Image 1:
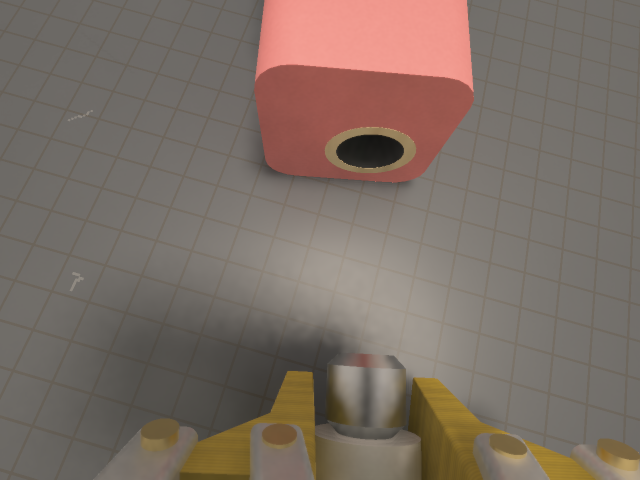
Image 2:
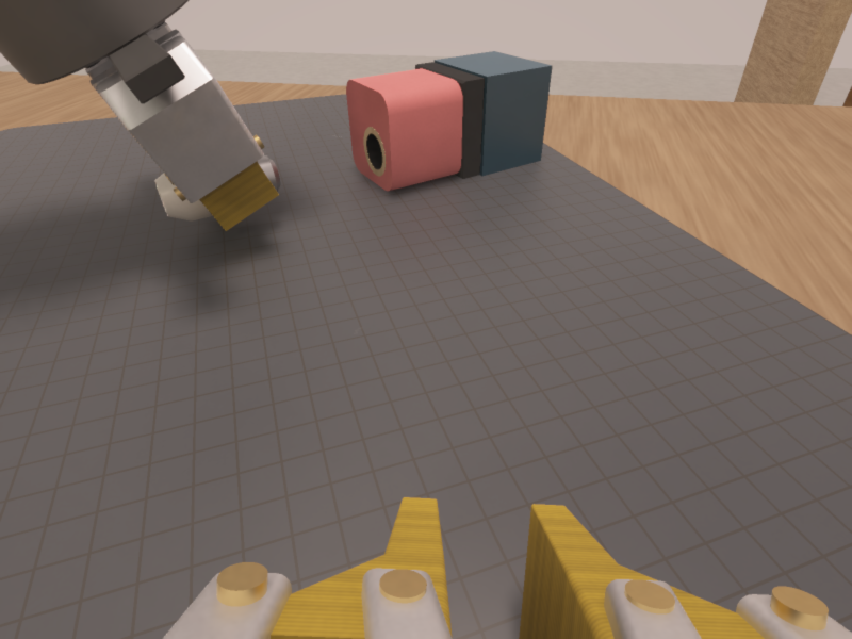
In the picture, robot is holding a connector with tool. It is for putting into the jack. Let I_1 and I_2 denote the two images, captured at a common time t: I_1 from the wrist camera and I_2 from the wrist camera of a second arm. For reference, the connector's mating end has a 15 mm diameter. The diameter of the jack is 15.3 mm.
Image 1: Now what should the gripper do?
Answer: It's lined up and straight, so guide it straight in.
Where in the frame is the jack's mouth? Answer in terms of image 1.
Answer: (369, 152)
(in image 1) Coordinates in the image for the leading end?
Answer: (366, 353)
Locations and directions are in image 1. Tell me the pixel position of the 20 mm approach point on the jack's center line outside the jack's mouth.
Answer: (368, 237)
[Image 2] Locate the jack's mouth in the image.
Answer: (374, 151)
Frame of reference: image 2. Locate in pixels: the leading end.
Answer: (275, 173)
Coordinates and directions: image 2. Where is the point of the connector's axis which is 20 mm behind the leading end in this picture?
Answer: (224, 184)
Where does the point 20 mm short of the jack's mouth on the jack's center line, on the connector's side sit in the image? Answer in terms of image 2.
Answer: (331, 161)
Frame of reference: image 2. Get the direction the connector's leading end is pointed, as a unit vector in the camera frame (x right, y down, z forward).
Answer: [0.86, -0.33, 0.40]
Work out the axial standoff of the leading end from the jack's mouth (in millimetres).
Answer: 43.7
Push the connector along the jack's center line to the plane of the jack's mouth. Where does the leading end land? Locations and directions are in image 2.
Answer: (374, 151)
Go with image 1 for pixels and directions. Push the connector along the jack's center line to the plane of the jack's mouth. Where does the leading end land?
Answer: (369, 152)
